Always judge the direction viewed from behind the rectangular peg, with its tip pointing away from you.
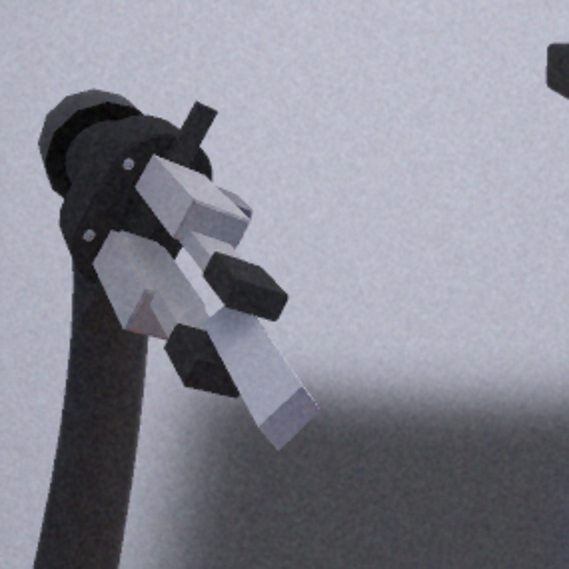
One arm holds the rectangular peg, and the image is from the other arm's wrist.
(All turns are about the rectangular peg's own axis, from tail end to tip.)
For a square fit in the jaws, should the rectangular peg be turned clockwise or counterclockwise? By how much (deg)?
27.7 degrees clockwise
